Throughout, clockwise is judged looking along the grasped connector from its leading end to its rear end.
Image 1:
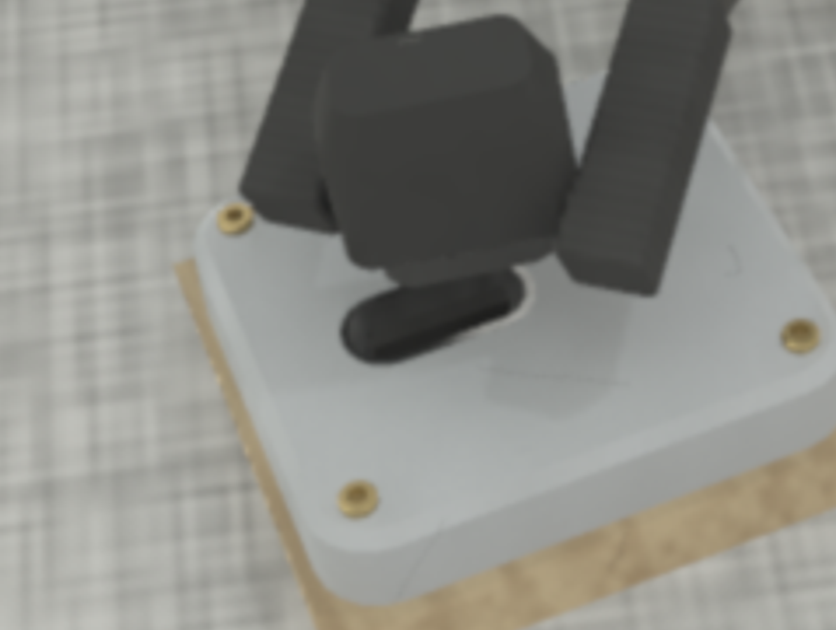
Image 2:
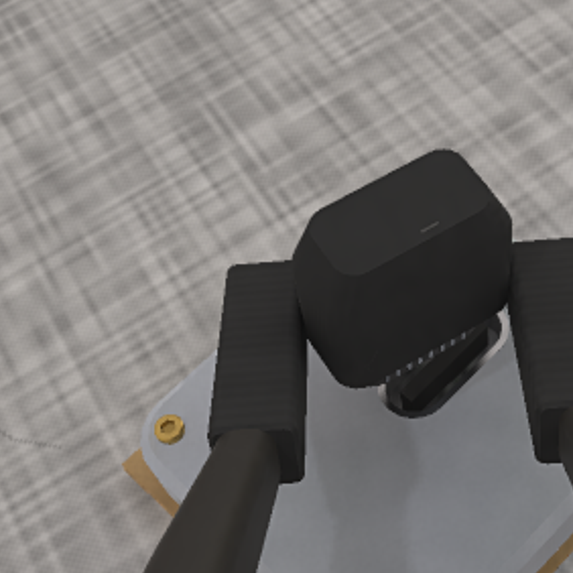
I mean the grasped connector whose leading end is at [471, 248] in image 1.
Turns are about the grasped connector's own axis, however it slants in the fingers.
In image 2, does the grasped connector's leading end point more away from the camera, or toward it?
Away
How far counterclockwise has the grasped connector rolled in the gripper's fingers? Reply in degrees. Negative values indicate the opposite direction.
-28
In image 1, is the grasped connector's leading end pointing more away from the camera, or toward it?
Away
